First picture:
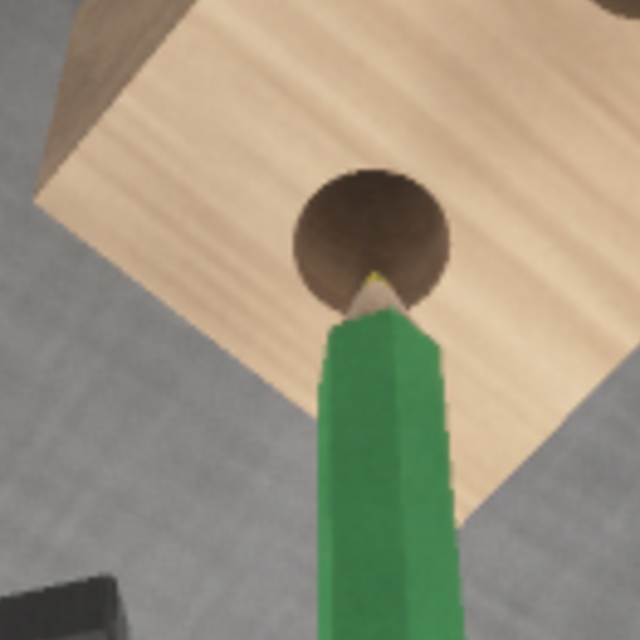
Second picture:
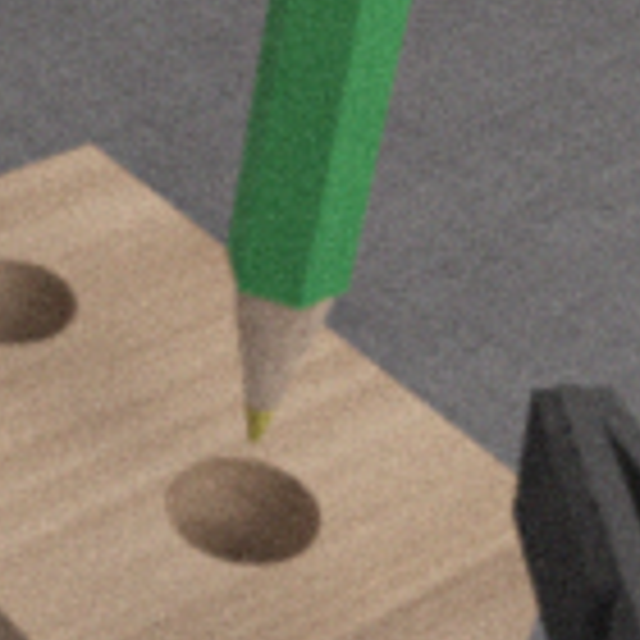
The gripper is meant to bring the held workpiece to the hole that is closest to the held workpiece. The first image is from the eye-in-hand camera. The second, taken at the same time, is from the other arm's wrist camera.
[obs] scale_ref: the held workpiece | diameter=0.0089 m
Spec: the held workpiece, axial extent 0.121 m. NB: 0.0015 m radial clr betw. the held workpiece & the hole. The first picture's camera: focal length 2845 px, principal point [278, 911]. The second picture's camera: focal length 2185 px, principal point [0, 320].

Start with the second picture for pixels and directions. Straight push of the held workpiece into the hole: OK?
Yes. It's lined up and straight, so slide it straight in.
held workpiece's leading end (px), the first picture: [375, 278]
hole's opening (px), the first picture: [371, 245]
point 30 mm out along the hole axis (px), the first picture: [377, 417]
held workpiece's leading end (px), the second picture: [253, 439]
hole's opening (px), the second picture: [242, 509]
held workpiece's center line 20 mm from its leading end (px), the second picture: [297, 214]
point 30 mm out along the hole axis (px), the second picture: [305, 177]
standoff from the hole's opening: 6.8 mm
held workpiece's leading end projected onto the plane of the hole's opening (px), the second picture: [241, 507]
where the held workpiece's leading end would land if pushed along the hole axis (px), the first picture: [374, 242]
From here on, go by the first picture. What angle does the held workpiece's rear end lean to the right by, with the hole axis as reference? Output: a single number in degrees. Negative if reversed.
0
